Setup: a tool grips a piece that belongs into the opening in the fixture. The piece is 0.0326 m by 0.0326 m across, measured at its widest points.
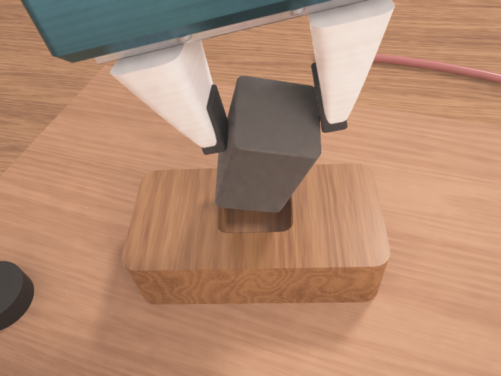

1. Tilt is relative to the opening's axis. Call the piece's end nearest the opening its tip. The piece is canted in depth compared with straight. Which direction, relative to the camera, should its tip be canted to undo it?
Toward the camera

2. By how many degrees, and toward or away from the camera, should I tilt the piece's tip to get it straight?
17.5 degrees, toward the camera.

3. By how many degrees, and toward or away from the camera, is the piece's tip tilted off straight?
17.5 degrees, away from the camera.

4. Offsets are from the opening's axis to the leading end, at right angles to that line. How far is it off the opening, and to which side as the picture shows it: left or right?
1 mm to the left

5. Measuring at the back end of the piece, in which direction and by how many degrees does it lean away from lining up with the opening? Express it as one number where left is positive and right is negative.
-13.8°

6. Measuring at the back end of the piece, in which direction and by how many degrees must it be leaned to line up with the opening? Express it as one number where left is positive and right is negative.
+13.8°

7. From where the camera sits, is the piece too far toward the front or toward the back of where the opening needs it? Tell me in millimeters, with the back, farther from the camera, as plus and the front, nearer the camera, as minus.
+1 mm

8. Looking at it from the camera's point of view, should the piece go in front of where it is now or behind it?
front
